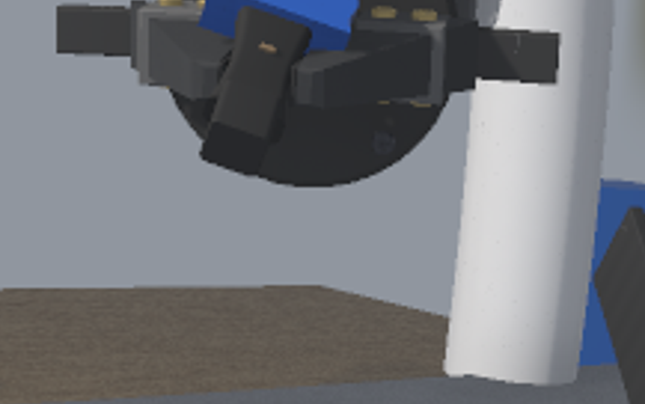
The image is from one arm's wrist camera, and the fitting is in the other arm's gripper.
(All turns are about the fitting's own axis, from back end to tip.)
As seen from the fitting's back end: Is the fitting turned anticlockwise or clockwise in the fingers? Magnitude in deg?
Anticlockwise, 19°
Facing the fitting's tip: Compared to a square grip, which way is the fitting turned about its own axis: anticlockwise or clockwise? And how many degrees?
Clockwise, 19°
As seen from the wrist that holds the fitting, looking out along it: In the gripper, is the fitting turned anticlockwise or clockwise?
Anticlockwise
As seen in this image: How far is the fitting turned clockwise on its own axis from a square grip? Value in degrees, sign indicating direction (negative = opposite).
19
